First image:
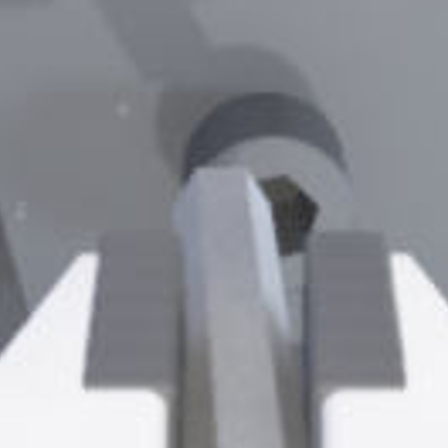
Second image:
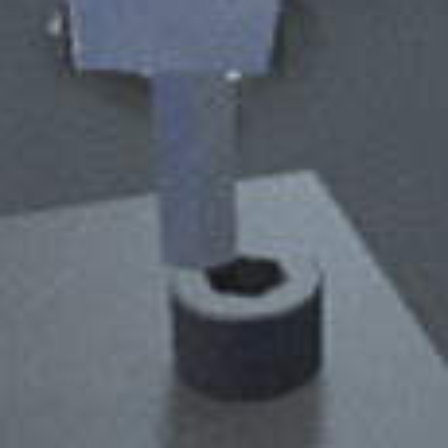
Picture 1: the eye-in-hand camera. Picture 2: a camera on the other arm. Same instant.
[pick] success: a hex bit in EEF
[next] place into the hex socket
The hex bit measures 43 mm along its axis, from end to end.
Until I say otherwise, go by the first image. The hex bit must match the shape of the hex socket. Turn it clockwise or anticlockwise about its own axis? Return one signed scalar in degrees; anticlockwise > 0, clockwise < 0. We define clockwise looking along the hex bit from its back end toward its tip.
13
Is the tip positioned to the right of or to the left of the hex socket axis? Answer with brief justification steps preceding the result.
Tip at (220, 203), hex socket at (271, 219)
Gap along the axis ≈ 5.6 mm
Pushed straight in, it lands at (218, 173)
Its miss has a component of 47.1 px to the left
Scale that way ≈ 11.21 px/mm
Offset = 47.1 / 11.21 = 4.2 mm
=> left
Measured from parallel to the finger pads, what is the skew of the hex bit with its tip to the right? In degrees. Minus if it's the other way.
-4
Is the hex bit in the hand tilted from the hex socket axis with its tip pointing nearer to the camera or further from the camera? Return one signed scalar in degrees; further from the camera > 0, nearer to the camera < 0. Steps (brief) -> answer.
If it were straight, the hex bit would be seen about 27° from end-on
It's seen about 27° from end-on
Its back end leans 27 - 27 = 0°
=> 0
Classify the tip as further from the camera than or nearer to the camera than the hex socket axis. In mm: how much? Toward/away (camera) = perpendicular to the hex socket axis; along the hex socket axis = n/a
nearer, 5.0 mm
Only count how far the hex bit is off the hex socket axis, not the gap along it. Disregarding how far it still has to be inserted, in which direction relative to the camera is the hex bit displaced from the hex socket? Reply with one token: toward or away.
toward
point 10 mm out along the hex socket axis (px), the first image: (279, 276)
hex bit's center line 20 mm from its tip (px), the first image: (234, 331)
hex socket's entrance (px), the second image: (246, 276)
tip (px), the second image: (199, 253)
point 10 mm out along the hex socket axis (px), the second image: (243, 188)
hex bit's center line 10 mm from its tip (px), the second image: (195, 161)
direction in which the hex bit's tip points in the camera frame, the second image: [-0.02, 0.89, 0.45]
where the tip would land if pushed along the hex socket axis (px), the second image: (201, 303)
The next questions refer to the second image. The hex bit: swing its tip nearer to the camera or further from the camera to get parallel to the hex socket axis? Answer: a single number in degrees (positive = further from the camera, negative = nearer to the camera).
0
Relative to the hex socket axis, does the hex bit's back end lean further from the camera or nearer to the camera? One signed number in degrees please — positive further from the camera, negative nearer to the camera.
0
